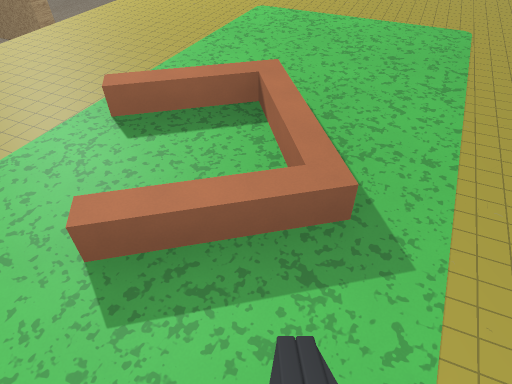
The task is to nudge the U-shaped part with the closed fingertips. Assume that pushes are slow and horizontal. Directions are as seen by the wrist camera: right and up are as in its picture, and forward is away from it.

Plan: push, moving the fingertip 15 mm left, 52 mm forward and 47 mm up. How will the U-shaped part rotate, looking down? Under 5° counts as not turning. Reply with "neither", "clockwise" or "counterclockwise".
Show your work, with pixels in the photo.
The push goes from (295, 347) to (247, 185).
In the photo, it goes mostly up.
The center of mass is at (232, 131).
The push's line passes through the center of mass.
Pushing up, through the center of mass, slides it with almost no turn.
Answer: neither
